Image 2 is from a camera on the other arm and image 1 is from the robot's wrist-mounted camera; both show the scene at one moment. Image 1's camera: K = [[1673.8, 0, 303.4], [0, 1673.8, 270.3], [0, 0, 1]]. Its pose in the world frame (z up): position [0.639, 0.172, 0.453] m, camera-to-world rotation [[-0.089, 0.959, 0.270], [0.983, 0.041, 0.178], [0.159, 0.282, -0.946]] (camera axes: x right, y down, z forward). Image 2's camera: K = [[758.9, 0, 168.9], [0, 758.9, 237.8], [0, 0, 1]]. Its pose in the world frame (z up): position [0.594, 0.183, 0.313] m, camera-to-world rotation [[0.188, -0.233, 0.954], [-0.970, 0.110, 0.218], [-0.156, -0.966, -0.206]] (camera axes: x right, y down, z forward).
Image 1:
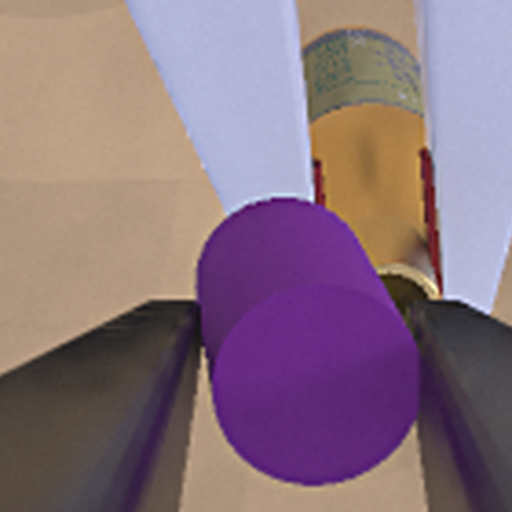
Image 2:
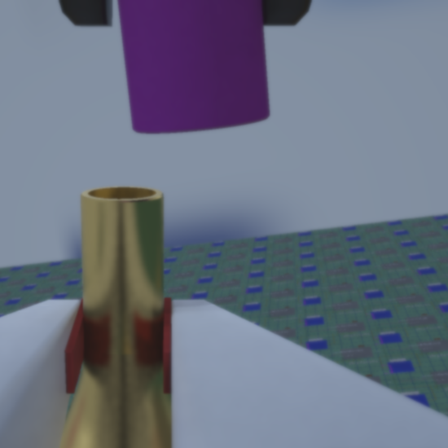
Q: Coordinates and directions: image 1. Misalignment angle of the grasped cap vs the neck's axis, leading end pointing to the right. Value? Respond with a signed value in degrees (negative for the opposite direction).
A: -6
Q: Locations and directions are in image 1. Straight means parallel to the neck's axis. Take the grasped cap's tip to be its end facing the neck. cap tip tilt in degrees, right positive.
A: -6
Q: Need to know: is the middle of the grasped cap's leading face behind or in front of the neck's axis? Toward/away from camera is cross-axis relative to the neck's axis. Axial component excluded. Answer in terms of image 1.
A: in front
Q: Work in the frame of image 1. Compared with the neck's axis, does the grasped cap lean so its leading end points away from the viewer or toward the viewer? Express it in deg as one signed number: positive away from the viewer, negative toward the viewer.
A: 0
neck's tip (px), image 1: (389, 316)
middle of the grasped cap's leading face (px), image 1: (281, 281)
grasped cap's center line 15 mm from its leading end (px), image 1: (298, 330)
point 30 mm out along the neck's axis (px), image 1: (407, 427)
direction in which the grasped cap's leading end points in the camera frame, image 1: [-0.11, -0.26, 0.96]
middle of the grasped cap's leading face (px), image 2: (201, 124)
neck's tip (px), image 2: (122, 192)
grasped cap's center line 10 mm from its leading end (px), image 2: (192, 35)
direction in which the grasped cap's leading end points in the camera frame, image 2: [0.11, 0.97, 0.23]
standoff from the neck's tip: 9.4 mm
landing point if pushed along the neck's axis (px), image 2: (200, 204)
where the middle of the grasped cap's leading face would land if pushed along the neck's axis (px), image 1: (282, 254)
